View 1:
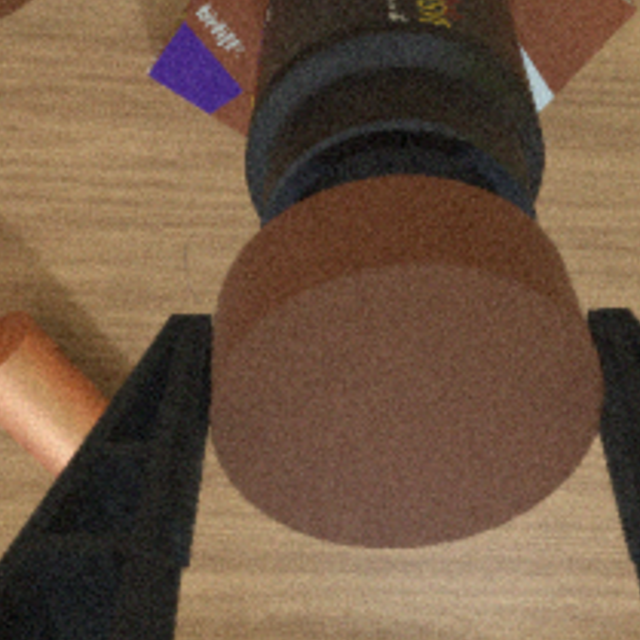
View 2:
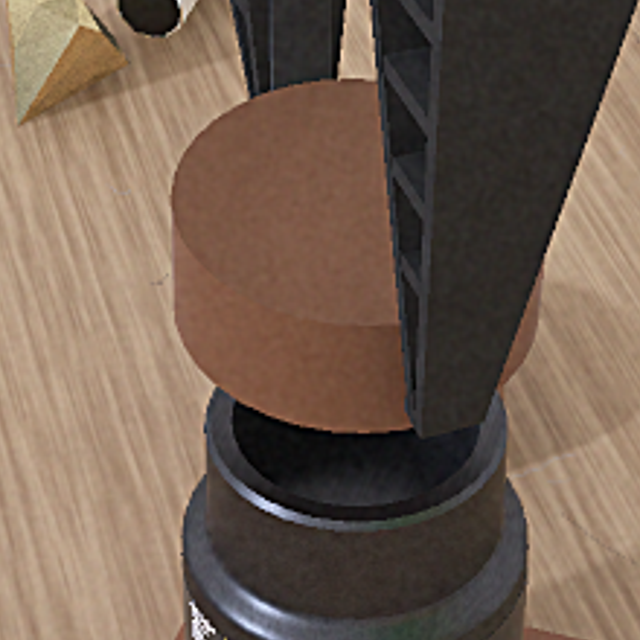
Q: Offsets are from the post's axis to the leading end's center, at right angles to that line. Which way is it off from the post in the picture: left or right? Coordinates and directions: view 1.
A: Left

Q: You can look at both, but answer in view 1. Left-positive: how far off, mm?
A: 1.1 mm

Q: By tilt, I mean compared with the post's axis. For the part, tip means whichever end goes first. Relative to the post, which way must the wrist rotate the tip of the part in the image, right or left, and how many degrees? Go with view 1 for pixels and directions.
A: Right, 3 degrees
